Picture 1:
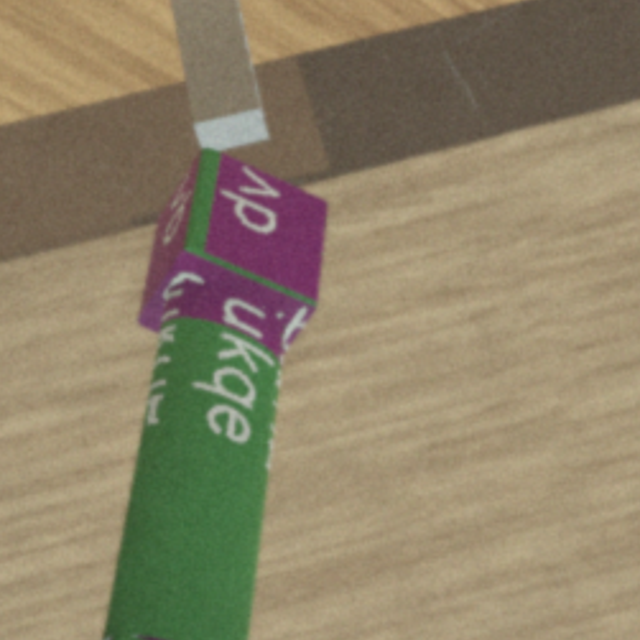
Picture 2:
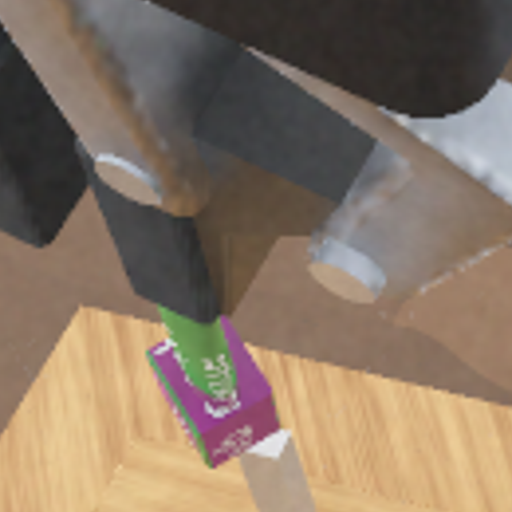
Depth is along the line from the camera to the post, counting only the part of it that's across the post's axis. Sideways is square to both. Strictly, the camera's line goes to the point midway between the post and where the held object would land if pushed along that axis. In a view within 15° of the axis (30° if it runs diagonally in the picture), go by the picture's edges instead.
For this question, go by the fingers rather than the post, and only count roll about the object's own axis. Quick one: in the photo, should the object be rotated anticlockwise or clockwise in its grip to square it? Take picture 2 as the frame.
It should be rotated anticlockwise in its grip.

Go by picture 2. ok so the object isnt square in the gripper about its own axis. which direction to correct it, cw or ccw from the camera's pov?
ccw

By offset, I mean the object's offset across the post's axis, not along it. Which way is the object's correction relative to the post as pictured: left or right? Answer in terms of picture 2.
Right

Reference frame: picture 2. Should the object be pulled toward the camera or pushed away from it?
pushed

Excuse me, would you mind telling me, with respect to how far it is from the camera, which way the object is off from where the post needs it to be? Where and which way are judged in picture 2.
Too near the camera

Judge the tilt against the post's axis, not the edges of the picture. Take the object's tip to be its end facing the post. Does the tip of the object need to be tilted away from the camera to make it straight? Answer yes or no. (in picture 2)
no

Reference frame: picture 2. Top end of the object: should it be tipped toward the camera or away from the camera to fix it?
away

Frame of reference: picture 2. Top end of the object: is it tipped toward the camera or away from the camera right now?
toward

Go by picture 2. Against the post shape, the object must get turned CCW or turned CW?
CCW
